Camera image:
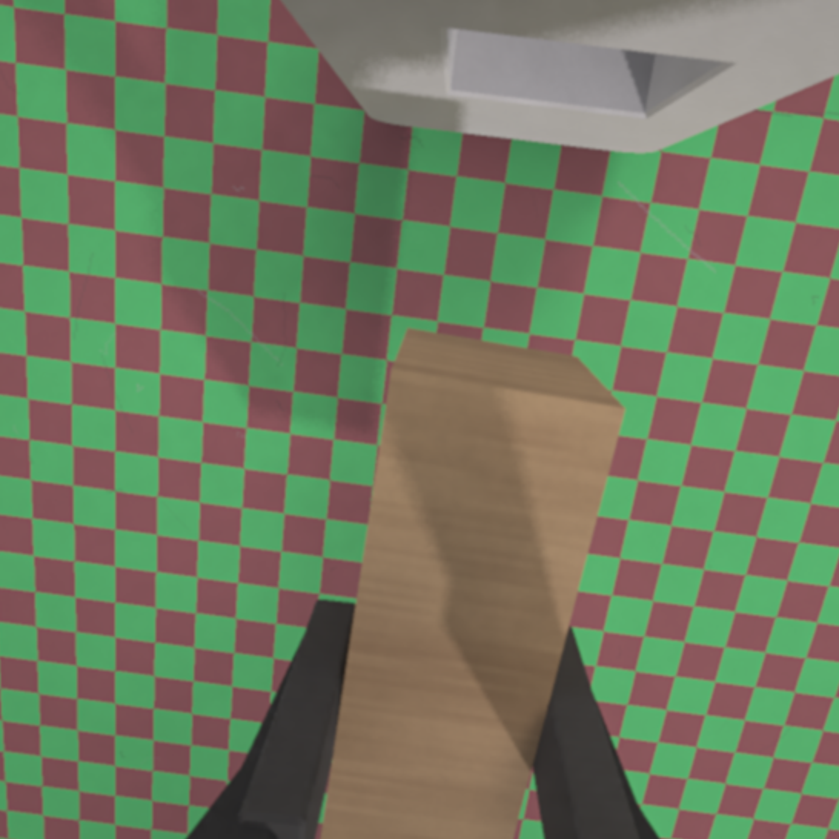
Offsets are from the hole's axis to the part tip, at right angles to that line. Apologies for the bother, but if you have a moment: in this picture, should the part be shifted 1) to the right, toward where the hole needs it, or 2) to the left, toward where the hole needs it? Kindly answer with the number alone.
1
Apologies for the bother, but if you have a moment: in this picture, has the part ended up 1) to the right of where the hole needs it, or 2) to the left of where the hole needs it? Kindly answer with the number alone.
2
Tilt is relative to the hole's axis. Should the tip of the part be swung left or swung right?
It should be swung left.
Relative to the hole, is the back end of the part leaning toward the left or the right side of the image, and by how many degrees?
Toward the left side, 3 degrees
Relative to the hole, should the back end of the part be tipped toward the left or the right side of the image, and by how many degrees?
Toward the right side, 3 degrees
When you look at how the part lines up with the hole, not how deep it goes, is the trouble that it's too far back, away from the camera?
Yes
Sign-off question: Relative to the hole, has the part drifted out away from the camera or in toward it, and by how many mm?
Out away from the camera, 1 mm
